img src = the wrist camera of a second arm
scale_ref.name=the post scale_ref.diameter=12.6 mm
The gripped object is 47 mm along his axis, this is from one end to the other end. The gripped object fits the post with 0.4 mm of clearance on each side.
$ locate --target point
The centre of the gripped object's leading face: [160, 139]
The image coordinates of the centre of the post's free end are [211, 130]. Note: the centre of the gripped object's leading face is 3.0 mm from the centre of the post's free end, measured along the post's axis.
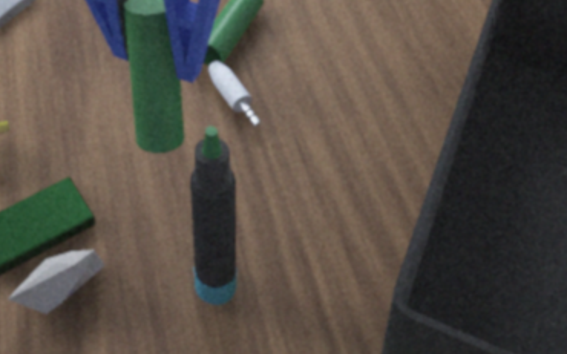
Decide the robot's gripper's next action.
Tilt the gripped object's rear end 18 degrees to the near side, pivoting on its bottom. Shift the gripped object 16 mm right and 5 mm to the far side. Then slide it straight on.
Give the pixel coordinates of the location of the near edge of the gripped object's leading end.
[160, 153]
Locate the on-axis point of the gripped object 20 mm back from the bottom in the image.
[156, 83]
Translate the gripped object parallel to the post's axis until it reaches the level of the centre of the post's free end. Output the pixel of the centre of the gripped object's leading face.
[160, 146]
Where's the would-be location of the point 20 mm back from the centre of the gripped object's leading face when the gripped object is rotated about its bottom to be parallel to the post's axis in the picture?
[156, 96]
